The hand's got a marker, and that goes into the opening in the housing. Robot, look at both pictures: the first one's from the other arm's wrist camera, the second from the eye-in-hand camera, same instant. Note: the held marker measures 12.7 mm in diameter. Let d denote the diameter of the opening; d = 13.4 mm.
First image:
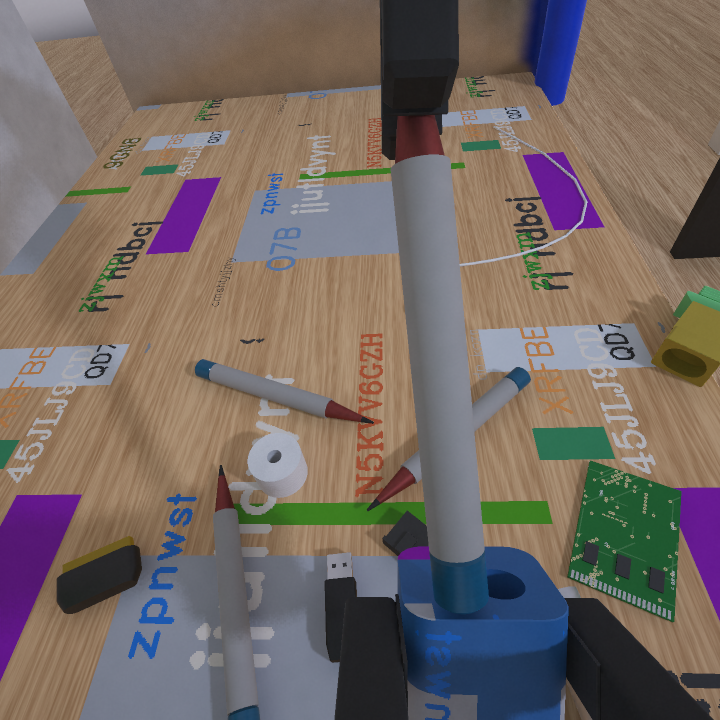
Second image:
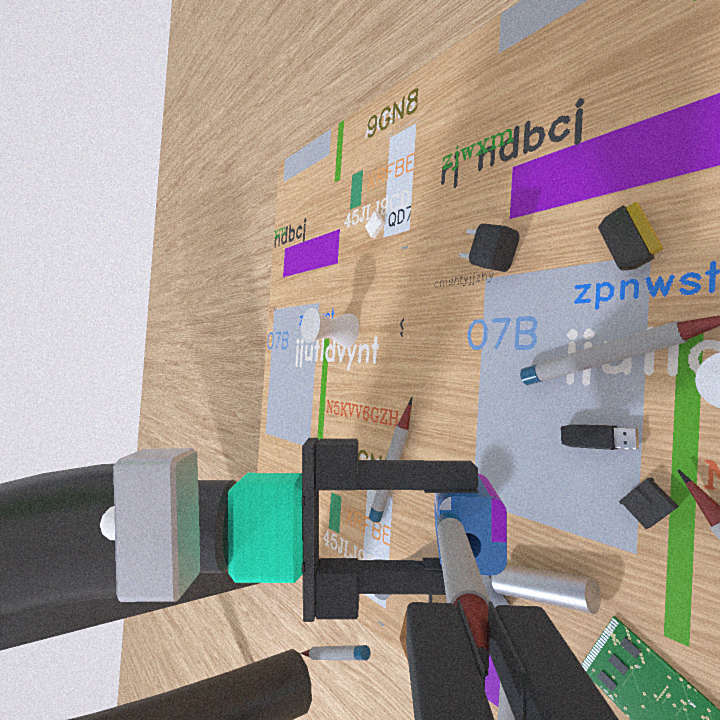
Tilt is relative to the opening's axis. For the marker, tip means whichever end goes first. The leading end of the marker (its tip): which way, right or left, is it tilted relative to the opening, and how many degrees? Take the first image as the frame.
Right, 5.6°
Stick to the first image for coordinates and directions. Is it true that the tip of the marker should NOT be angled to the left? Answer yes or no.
no
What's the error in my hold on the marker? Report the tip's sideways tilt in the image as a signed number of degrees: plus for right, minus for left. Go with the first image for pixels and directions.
5.6°
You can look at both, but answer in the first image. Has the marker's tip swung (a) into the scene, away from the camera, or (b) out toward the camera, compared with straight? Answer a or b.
a
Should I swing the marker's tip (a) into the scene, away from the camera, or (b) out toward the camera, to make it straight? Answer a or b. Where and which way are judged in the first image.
b
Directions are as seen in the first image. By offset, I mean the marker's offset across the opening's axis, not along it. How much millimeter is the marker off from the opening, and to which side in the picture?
8.6 mm to the left
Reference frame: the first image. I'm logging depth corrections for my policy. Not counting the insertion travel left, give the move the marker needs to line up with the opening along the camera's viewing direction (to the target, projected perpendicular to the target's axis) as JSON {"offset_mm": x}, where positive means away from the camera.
{"offset_mm": 12.1}
